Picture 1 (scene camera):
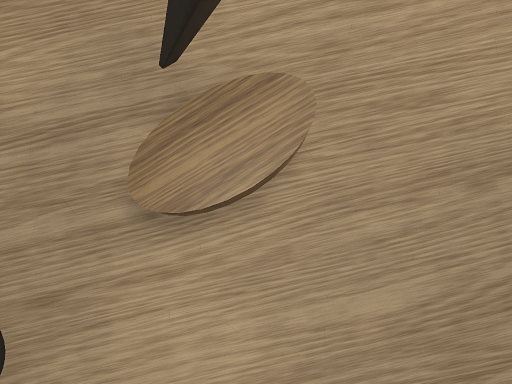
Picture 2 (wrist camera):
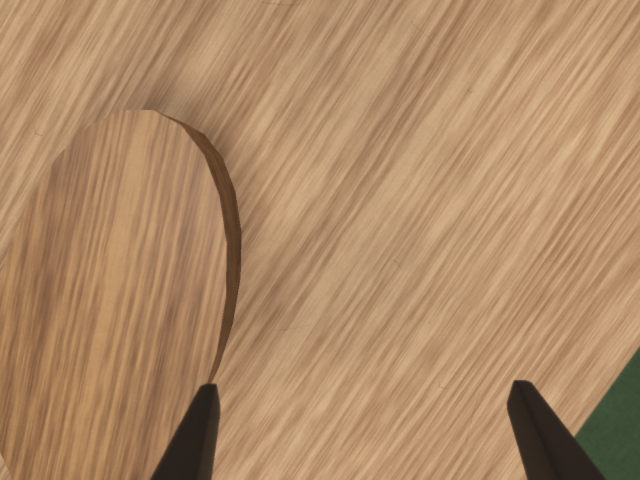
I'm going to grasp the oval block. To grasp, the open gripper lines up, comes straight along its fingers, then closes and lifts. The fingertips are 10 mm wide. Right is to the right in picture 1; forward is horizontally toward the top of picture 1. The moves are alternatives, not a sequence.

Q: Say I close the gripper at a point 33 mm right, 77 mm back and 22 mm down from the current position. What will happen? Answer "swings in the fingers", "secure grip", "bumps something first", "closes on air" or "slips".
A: closes on air

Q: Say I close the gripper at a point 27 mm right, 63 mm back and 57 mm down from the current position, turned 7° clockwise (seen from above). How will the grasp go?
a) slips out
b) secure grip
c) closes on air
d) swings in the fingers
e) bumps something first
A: e

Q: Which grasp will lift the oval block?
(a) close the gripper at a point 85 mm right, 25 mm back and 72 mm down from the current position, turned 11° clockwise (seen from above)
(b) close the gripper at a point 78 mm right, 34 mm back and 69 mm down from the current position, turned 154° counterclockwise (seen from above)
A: (a)

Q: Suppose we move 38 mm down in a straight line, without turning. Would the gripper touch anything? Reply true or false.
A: false

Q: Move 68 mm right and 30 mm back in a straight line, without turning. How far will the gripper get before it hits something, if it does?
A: All the way
